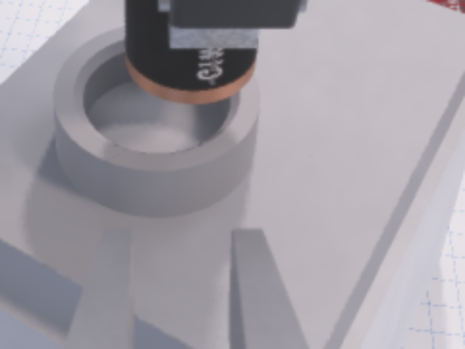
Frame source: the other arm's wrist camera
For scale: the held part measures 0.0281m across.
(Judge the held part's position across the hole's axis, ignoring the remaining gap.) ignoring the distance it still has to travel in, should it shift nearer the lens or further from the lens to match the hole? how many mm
further from the lens, 1.4 mm
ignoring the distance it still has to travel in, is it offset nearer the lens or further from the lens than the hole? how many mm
nearer the lens, 1.4 mm
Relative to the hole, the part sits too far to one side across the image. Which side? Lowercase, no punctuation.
right
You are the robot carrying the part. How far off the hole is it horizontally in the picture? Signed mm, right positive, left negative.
+7.1 mm
